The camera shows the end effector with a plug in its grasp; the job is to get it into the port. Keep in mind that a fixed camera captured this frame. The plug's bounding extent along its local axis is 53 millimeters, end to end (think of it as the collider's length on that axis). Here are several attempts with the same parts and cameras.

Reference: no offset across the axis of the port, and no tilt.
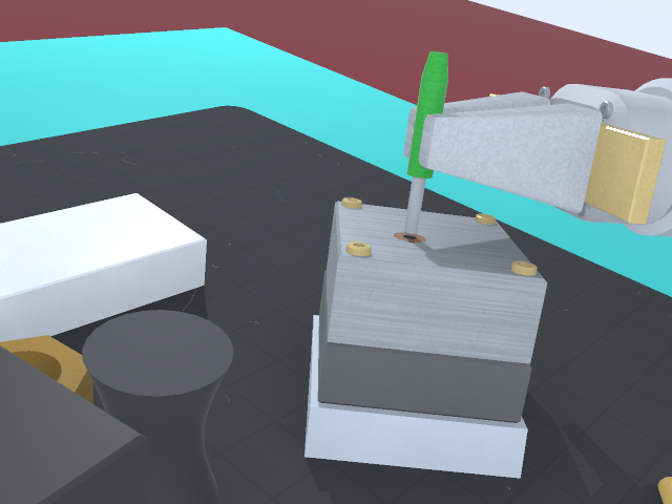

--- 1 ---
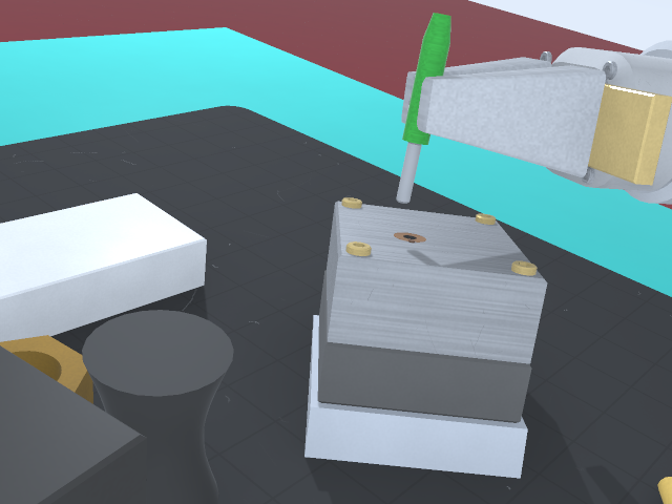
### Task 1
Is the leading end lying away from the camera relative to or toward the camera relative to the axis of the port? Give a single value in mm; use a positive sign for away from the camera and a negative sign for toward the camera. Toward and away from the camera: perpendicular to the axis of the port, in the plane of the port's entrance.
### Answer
-5
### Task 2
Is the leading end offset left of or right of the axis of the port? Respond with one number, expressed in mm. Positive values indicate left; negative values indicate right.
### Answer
4
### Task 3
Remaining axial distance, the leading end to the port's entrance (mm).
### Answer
11 mm

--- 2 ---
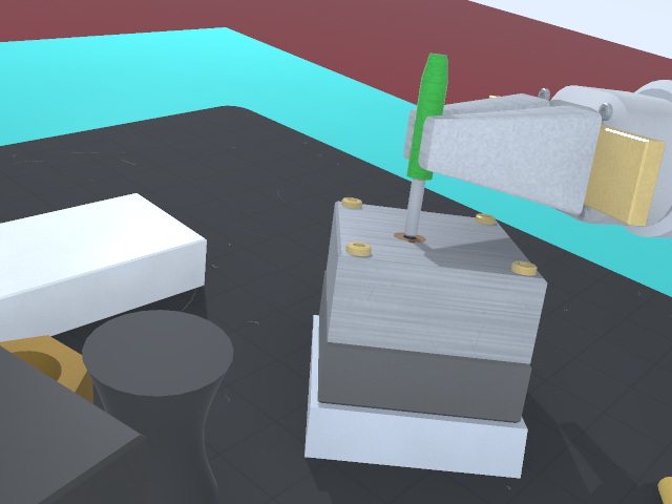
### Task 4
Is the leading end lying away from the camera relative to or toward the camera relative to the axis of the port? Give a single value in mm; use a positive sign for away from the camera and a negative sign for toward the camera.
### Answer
0
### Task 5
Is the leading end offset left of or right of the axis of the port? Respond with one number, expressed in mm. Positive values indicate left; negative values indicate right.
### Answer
0
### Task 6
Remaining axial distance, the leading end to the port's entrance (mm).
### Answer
1 mm

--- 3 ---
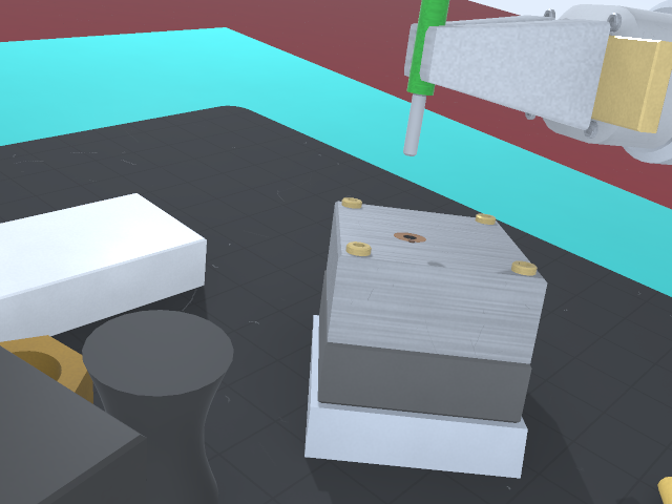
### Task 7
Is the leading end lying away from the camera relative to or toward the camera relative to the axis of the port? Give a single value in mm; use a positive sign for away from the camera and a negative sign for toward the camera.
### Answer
-2
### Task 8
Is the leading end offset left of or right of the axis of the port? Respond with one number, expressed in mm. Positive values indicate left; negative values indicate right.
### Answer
4
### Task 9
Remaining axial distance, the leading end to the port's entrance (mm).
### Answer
25 mm

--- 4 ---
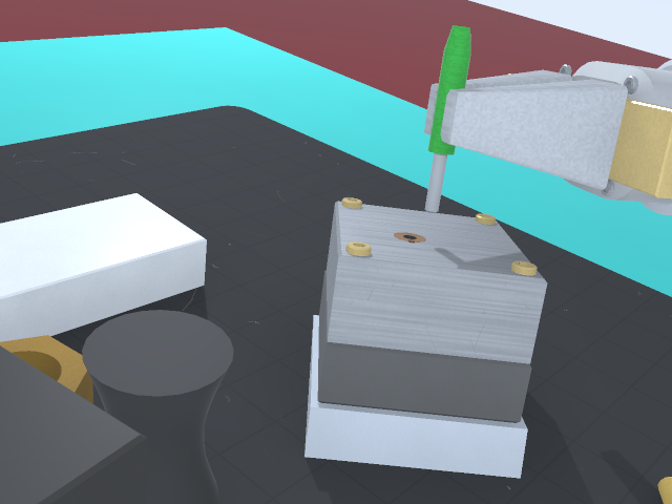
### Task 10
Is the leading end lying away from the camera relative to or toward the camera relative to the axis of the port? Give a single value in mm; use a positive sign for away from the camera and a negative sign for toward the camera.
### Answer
-1
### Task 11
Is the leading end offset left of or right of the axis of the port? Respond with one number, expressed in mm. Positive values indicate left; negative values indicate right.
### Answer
-5
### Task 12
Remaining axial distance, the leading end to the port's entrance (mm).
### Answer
9 mm

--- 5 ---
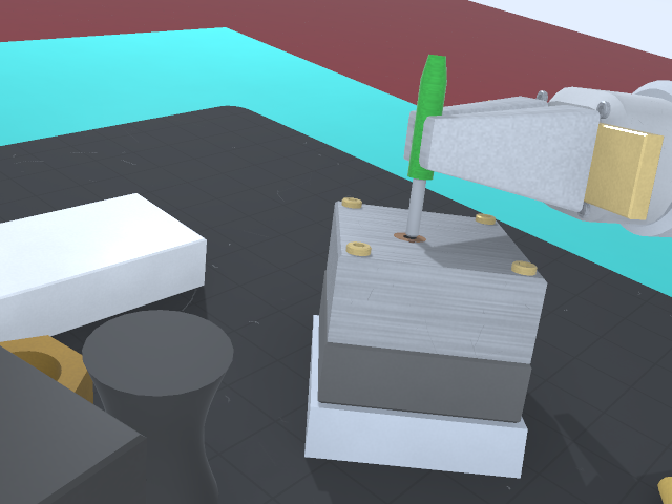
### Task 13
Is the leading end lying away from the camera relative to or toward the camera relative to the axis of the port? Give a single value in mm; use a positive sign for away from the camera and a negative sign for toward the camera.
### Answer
1
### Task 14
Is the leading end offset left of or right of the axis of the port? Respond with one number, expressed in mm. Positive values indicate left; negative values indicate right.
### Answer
-1
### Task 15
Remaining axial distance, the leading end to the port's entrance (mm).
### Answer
0 mm

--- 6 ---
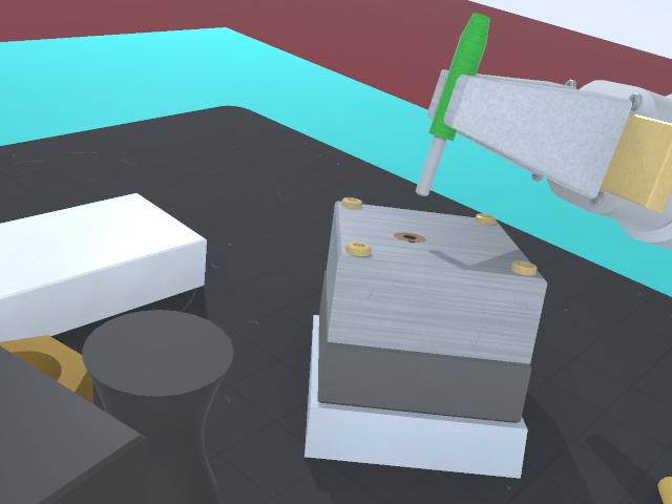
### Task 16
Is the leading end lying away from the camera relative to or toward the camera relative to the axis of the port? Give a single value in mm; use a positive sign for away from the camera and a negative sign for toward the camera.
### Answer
0
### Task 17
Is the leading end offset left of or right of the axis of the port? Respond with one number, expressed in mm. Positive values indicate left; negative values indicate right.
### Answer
-1
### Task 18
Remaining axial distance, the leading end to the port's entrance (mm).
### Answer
13 mm

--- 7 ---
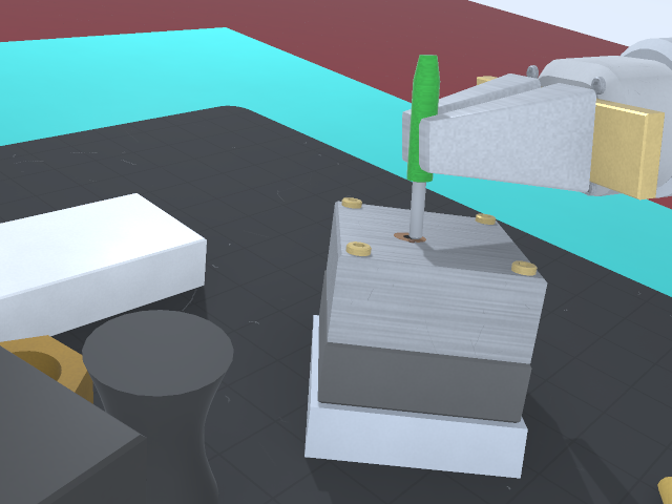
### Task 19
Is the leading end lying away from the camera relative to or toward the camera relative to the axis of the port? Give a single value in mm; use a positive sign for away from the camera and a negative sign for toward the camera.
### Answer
-1
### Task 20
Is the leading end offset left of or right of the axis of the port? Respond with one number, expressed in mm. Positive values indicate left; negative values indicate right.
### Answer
-2
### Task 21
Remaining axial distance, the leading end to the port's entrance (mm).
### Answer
0 mm
